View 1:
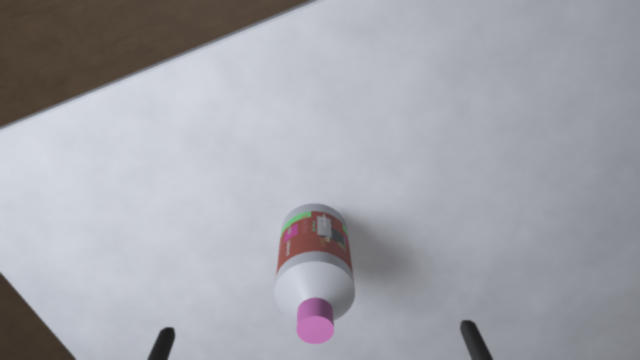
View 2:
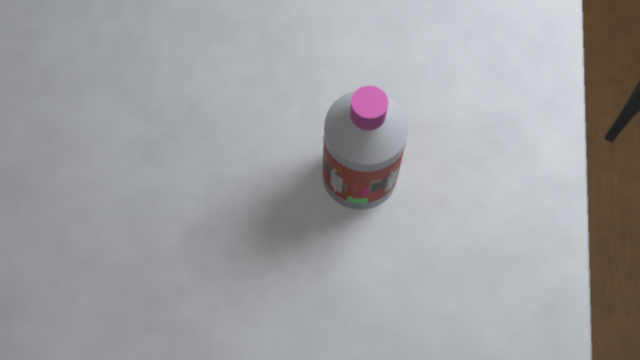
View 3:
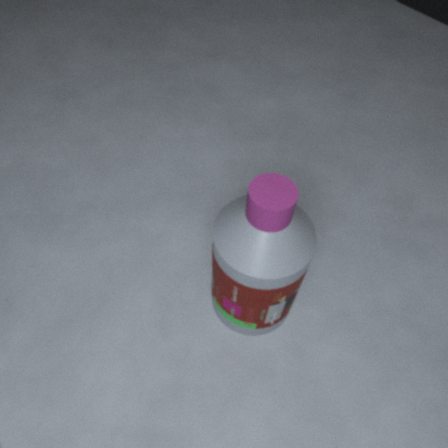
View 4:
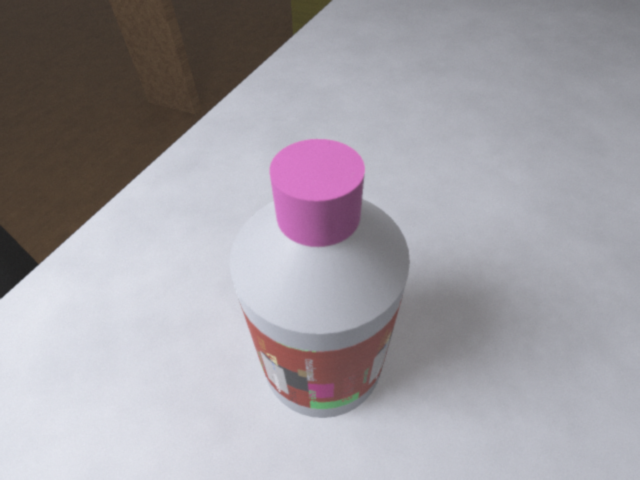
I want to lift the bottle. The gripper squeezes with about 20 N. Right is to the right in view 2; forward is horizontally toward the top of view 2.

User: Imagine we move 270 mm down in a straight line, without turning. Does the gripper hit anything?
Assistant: No
